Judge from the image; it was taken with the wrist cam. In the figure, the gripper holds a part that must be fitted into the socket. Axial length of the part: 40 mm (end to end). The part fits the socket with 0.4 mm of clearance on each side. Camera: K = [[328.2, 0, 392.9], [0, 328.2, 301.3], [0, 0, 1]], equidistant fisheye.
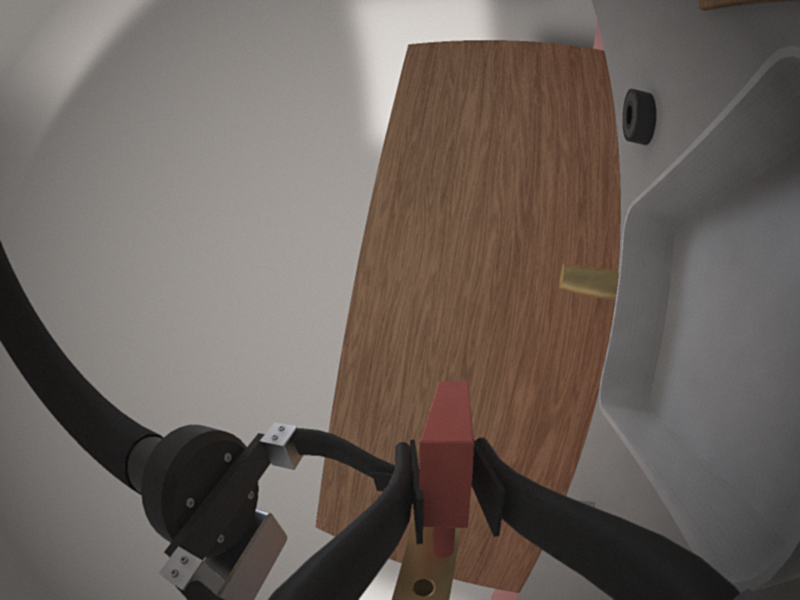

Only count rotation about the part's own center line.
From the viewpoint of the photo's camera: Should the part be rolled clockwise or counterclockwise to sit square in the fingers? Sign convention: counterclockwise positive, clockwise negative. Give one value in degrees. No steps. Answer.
11

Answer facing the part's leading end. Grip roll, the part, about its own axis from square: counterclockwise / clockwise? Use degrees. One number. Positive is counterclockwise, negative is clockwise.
11

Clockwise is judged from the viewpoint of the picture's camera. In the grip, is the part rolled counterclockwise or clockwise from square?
Clockwise

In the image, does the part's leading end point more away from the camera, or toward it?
Away
